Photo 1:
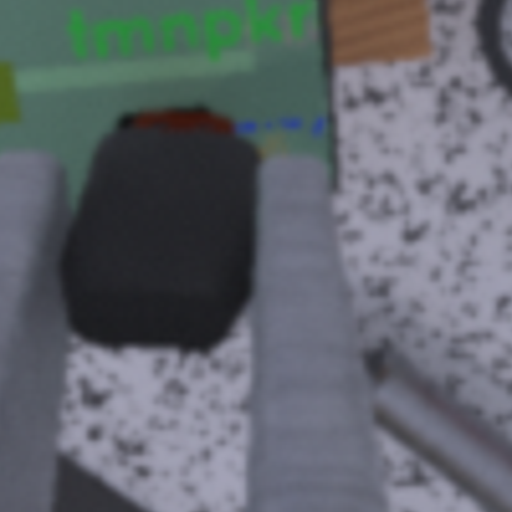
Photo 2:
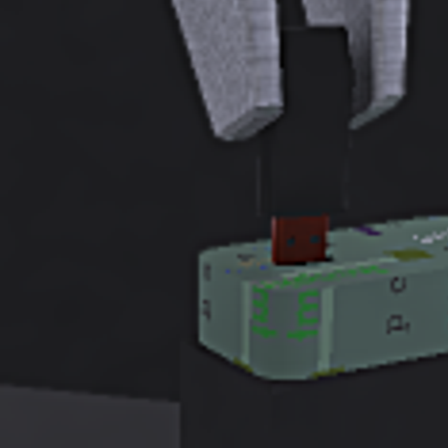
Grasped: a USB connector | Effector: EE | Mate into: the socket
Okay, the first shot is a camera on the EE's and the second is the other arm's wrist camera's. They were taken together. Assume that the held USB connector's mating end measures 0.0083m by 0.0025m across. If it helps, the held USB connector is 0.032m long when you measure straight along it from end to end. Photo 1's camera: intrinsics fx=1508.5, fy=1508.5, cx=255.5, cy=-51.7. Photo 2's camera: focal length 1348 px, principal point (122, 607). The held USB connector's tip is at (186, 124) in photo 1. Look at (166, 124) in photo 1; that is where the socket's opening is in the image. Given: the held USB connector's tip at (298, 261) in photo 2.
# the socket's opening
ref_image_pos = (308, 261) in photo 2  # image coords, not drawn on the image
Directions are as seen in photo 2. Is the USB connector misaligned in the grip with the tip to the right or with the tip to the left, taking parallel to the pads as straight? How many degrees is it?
0°
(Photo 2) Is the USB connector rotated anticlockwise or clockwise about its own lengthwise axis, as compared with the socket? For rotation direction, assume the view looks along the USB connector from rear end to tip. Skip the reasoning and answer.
Clockwise
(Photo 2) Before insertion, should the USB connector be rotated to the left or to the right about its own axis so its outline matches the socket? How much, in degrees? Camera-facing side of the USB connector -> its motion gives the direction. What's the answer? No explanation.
9° right
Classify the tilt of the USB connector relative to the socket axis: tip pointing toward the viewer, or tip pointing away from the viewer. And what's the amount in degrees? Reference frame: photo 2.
0°
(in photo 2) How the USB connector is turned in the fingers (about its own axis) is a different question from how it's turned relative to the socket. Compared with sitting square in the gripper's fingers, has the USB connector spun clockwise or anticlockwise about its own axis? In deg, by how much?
3° clockwise
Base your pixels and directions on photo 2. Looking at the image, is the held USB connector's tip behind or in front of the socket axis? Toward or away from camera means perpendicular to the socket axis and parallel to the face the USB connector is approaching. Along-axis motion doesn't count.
In front
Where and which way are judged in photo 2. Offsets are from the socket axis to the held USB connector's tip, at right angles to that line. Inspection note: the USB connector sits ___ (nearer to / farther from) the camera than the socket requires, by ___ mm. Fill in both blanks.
Nearer to, 0.8 mm
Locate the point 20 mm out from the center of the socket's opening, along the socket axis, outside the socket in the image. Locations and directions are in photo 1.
(141, 234)
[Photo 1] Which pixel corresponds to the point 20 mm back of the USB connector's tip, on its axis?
(165, 235)
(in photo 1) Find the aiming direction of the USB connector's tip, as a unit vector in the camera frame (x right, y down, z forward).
[0.03, -0.27, 0.96]
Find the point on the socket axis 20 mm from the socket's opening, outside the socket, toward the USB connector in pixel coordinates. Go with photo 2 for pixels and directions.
(315, 117)
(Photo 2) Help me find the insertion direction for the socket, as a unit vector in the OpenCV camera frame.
[0.02, 0.87, 0.49]
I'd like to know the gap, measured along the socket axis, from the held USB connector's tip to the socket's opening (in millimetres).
0.1
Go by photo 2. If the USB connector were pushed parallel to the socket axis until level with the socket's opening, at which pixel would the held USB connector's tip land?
(298, 262)
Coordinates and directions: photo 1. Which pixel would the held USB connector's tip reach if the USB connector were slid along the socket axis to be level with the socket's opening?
(186, 124)
